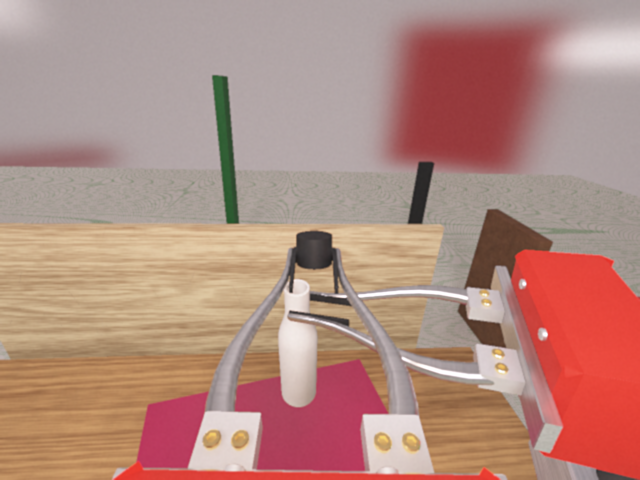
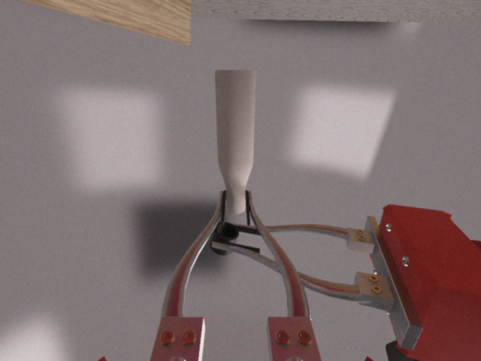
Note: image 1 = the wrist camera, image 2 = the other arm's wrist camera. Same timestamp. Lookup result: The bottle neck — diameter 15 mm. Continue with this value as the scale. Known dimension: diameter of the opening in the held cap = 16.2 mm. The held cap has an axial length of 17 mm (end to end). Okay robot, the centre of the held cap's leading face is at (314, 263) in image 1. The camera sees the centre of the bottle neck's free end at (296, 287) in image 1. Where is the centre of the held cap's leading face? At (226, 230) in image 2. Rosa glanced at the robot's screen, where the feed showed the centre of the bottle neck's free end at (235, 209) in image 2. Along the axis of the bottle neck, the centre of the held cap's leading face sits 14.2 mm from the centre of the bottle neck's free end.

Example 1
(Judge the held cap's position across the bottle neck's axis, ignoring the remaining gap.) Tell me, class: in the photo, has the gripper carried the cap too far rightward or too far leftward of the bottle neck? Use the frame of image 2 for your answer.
It has carried it too far leftward.
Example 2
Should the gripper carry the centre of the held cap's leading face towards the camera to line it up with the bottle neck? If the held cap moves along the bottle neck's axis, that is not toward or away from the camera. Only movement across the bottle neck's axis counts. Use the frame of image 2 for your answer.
No
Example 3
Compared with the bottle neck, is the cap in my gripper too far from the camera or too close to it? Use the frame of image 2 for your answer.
It's too close to the camera.
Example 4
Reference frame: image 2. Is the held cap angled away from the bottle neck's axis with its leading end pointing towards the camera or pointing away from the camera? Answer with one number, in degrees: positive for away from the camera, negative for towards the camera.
-6
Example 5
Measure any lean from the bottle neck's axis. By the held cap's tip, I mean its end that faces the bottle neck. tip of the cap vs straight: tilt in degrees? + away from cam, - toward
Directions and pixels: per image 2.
-6°
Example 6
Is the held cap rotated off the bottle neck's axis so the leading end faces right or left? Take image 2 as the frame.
Right
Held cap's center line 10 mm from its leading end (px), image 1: (314, 246)
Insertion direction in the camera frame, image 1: [-0.01, 0.86, 0.52]
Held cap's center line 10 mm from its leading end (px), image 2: (223, 239)
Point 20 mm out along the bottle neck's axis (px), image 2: (235, 230)
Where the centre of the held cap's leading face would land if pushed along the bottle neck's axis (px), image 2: (226, 214)
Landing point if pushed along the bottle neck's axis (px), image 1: (313, 282)
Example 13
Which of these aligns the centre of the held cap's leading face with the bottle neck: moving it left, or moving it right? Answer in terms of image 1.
Left
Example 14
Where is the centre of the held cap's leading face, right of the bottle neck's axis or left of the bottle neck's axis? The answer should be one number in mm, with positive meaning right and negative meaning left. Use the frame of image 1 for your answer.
10.1
